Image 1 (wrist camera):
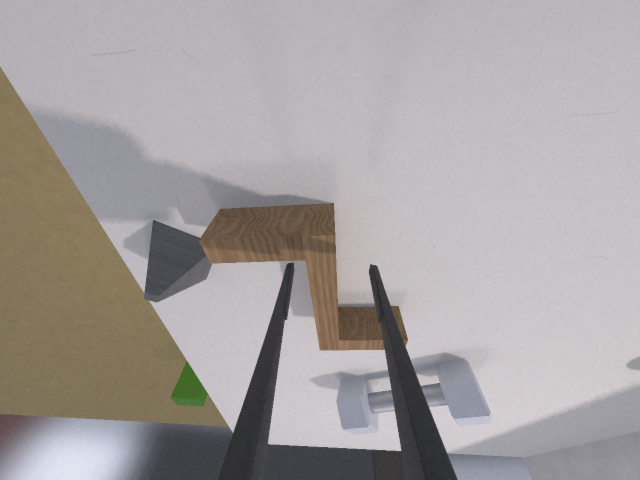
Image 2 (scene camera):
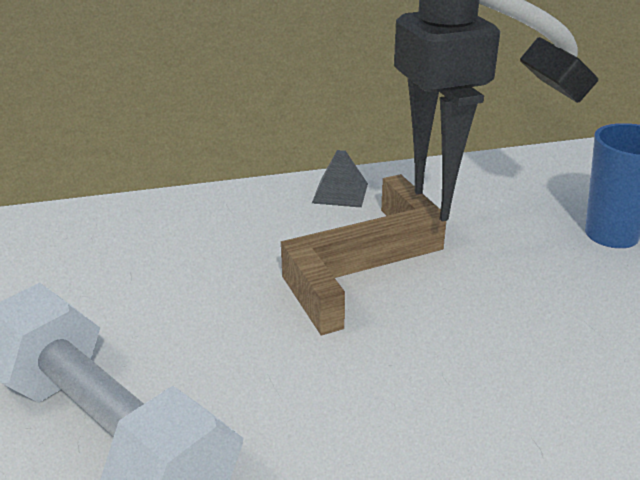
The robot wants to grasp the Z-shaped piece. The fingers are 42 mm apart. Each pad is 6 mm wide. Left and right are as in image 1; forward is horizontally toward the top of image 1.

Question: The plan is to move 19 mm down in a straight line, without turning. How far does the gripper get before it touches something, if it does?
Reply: About 10 mm
